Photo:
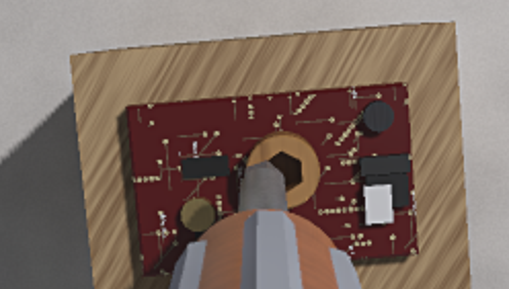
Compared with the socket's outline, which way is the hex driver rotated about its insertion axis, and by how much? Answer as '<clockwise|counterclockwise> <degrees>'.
clockwise 16

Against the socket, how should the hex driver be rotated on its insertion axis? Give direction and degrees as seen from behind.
Anticlockwise 16°

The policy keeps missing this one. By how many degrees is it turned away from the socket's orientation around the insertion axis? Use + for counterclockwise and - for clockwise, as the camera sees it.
-16°

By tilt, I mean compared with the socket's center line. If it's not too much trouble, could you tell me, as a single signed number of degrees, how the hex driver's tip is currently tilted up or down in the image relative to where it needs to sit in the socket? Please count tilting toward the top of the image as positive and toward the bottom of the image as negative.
+3°

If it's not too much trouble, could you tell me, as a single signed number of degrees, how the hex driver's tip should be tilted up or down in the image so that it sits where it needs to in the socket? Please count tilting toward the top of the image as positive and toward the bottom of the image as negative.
-3°

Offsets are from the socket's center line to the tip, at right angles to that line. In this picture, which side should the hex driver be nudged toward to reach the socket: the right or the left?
It should be nudged toward the right.

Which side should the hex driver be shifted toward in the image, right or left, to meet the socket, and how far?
Right, 4.2 mm

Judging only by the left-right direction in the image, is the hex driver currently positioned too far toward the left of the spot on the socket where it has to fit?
Yes
